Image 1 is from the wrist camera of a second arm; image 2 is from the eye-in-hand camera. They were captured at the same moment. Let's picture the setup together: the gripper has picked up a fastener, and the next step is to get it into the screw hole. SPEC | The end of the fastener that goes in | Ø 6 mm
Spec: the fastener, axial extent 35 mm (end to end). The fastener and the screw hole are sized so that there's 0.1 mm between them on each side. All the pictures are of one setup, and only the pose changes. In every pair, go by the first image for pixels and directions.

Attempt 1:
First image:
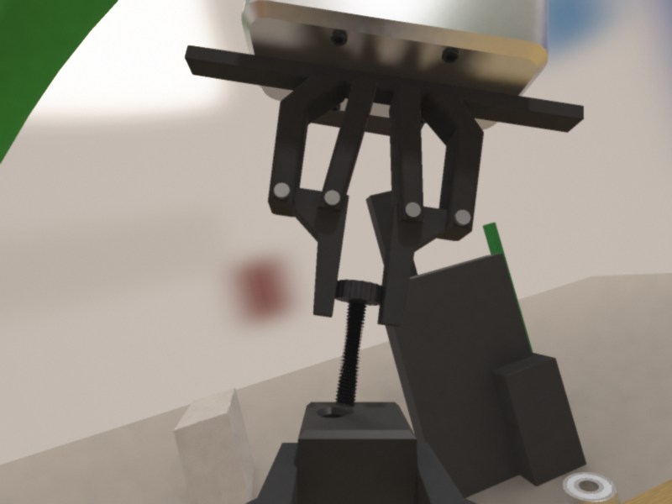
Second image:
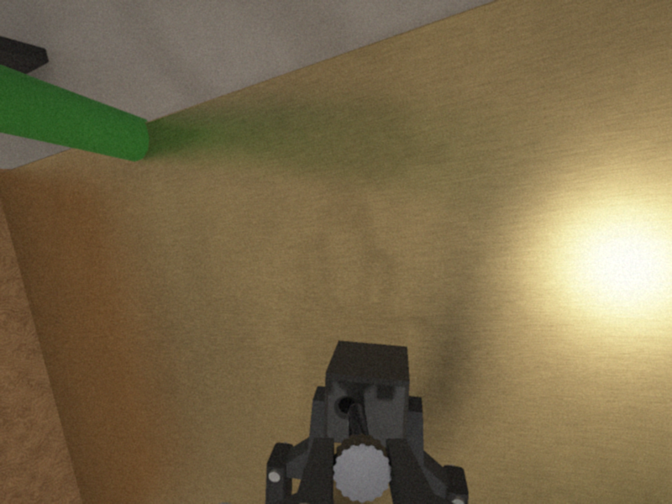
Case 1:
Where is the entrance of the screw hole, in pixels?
(332, 412)

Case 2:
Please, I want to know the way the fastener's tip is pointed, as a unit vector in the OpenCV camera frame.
[-0.14, 0.96, -0.24]

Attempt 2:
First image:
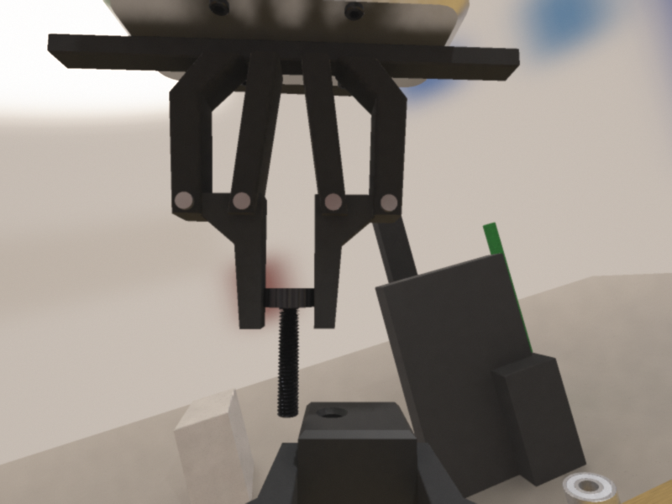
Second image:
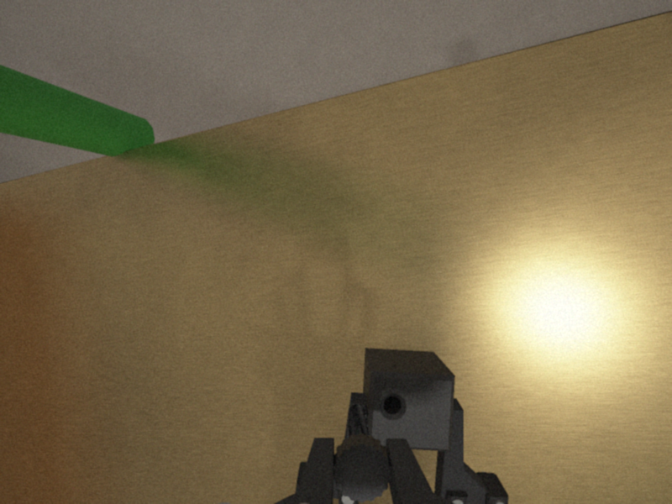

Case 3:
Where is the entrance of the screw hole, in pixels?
(332, 412)

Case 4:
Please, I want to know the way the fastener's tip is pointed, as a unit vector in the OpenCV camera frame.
[0.00, 1.00, -0.10]

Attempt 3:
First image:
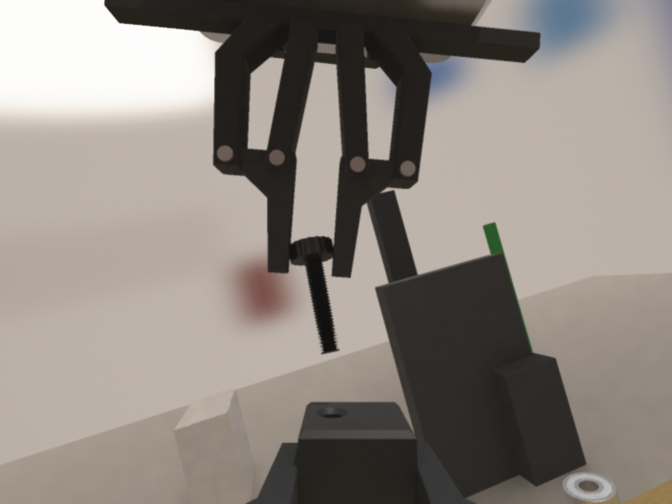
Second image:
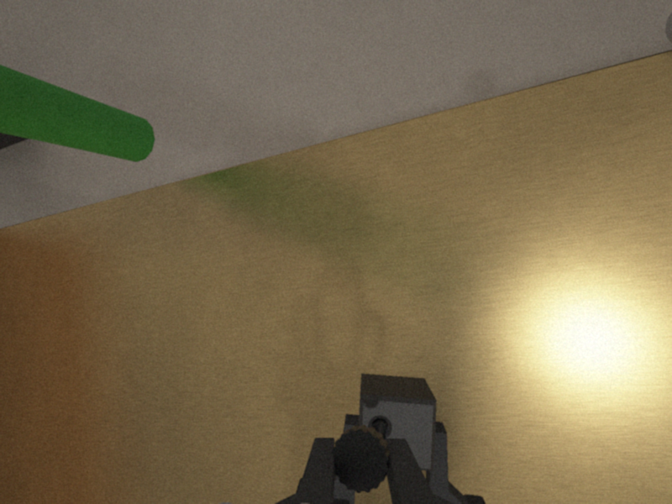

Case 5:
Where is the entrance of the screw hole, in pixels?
(332, 412)

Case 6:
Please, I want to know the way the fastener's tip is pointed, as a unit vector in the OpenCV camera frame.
[0.19, 0.95, -0.26]

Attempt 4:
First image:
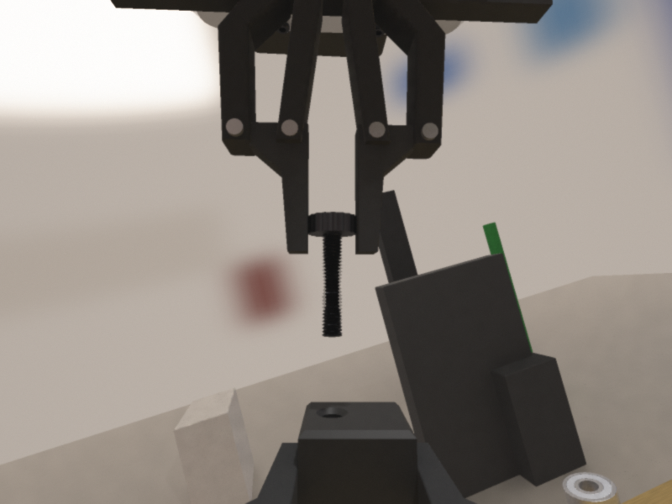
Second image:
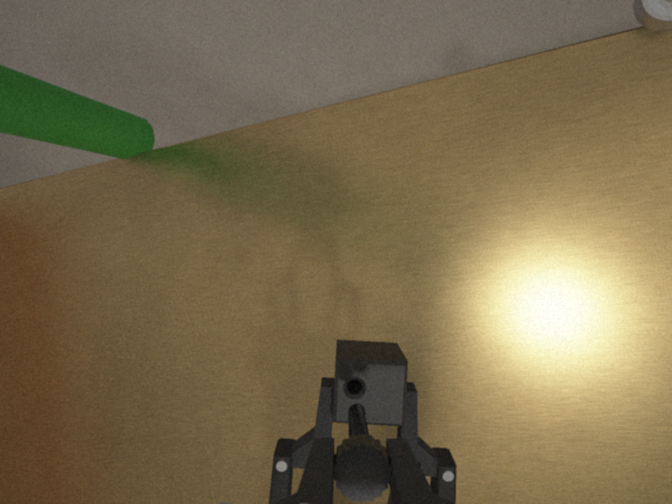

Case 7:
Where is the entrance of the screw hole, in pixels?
(332, 412)

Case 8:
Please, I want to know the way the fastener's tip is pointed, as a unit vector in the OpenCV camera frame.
[0.00, 1.00, -0.10]

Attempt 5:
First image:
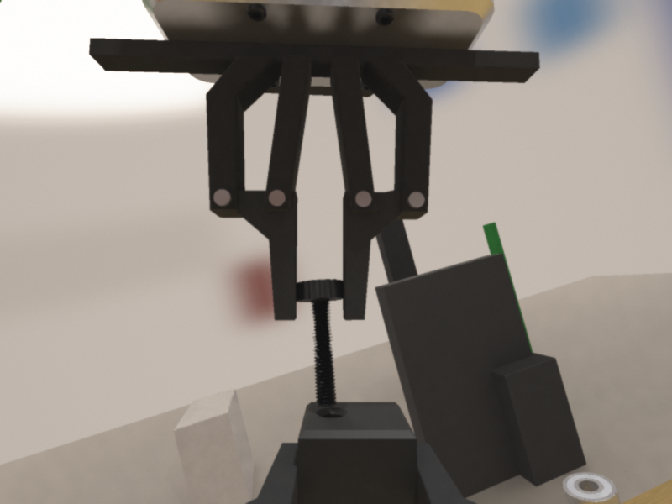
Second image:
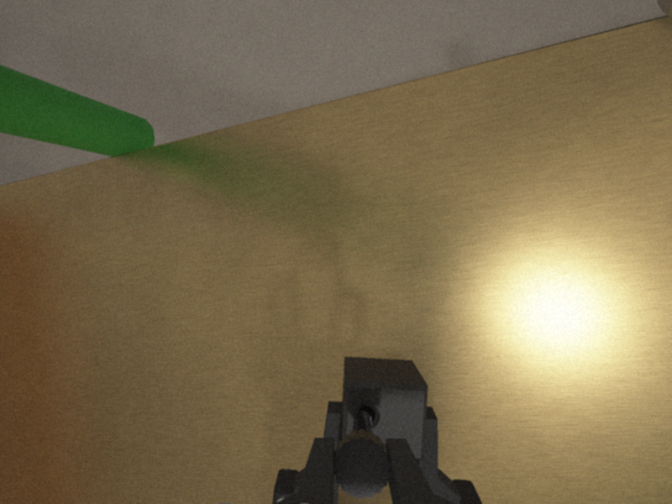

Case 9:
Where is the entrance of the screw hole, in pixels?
(332, 412)

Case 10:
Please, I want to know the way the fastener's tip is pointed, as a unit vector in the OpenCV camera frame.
[0.07, 0.98, -0.20]
